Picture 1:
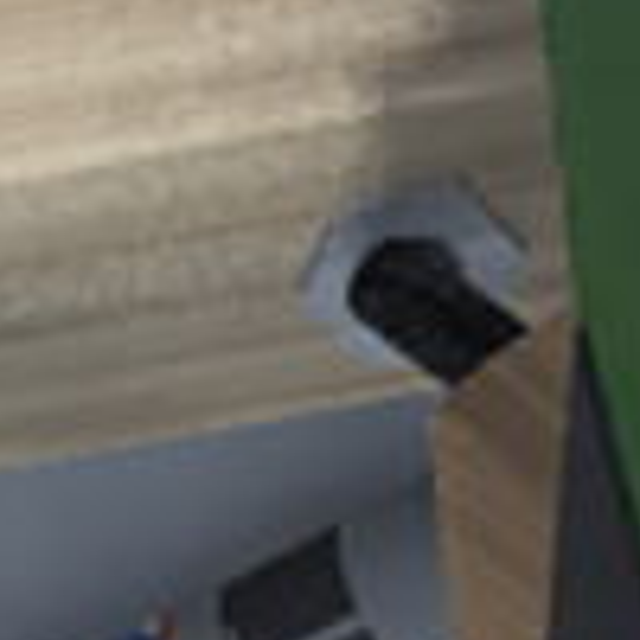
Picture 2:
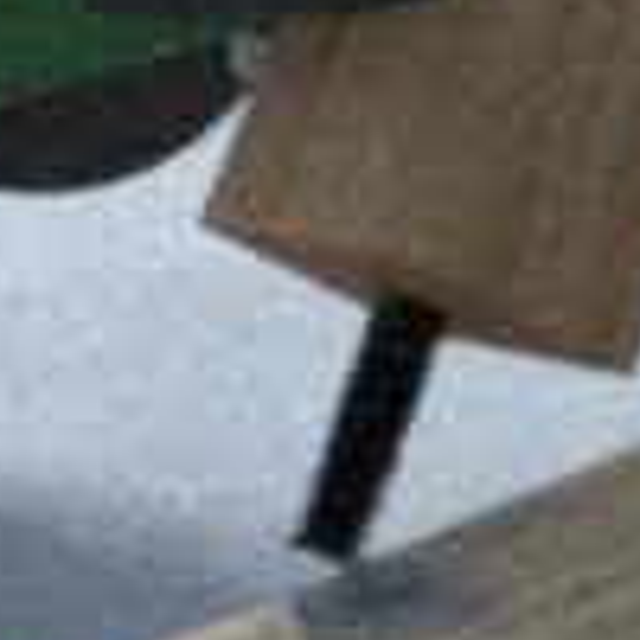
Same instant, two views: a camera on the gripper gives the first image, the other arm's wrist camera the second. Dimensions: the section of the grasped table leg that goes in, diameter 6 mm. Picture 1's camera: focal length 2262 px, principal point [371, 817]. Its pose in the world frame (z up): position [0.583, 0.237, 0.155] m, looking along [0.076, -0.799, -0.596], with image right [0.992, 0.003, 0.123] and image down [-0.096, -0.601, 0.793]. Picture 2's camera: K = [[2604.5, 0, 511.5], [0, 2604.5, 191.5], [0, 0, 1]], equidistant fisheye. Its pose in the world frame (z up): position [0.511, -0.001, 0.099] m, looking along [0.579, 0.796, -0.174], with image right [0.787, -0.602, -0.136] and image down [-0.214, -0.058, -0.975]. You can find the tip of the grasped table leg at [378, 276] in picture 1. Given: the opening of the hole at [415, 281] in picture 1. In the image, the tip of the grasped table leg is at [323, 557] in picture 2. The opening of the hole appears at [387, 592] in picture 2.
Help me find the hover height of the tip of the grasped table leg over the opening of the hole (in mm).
3

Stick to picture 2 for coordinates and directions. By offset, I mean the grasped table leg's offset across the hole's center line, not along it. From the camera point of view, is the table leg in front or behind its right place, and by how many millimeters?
Behind, 1 mm

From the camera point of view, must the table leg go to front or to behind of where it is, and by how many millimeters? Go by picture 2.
To front, 1 mm

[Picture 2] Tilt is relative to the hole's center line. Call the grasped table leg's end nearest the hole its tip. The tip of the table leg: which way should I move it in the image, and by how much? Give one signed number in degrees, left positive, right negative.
-29°

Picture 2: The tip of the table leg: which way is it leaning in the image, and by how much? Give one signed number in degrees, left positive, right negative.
29°

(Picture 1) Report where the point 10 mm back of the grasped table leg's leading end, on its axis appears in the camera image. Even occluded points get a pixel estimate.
[489, 358]

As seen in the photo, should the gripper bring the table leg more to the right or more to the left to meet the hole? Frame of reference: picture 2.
It should bring it more to the right.

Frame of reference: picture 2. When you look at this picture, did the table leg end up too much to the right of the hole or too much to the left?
left

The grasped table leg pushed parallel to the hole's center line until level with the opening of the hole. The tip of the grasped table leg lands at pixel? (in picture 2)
[330, 596]

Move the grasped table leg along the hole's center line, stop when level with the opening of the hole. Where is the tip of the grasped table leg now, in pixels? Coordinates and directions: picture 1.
[373, 247]

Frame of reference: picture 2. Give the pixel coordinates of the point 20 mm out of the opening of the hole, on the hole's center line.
[342, 308]

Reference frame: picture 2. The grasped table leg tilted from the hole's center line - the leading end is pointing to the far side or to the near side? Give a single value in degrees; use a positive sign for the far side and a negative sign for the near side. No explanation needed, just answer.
-20

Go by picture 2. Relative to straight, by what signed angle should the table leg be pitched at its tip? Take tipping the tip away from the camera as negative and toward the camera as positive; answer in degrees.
-20°
